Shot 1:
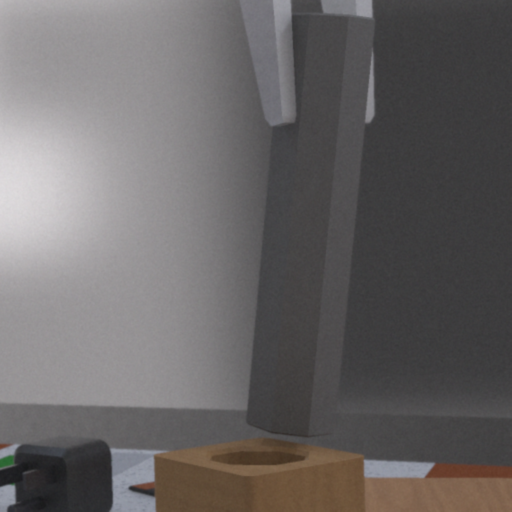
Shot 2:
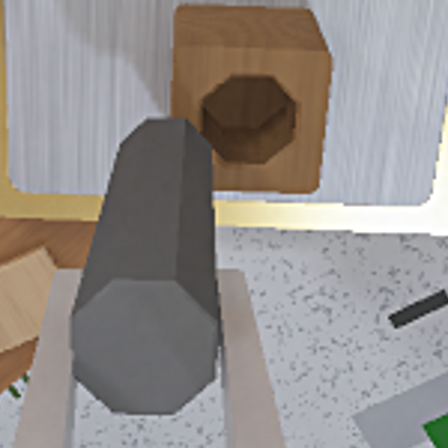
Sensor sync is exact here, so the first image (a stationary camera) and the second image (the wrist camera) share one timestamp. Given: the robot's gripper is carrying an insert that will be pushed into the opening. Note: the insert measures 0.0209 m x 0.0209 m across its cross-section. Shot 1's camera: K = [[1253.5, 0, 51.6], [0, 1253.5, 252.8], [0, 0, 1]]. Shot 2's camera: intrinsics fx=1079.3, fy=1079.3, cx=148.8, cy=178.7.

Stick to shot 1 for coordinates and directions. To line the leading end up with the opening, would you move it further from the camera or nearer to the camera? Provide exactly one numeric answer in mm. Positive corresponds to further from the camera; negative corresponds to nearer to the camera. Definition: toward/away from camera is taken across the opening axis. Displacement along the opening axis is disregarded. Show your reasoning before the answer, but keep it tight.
Shot 1: leading end at (289, 425), opening at (256, 455)
Shot 2: leading end at (165, 161), opening at (248, 122)
Let g be the gap along the axis, d the offset away from shot 1's camera, and s the offset to the right in shot 1
s ≈ 7.9 mm
In shot 1 it looks 7.2 mm out along the axis: 0.98 g + 0.18 d = 7.2
In shot 2 it looks -20.1 mm across the axis (right is positive): -0.82 d - 0.58 s = -20.1
Solving: g = 3.9 mm, d = 18.9 mm
Answer: -18.9
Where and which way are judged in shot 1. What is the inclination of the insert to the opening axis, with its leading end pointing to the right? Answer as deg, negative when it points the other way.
-7
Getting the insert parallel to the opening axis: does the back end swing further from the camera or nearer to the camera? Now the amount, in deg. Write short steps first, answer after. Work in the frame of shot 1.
If it were straight, the insert would be seen about 81° from end-on
It's seen about 76° from end-on
Its back end leans 81 - 76 = 5° nearer to the camera, so its leading end points further from the camera
Answer: further, 5°
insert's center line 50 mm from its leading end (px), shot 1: (309, 220)
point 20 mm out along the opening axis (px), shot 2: (254, 157)
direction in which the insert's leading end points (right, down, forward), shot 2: [0.05, -0.29, 0.96]
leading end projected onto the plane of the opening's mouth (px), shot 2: (165, 155)
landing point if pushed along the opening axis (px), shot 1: (290, 440)
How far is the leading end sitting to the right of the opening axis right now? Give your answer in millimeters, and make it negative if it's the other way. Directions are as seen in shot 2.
-19.5
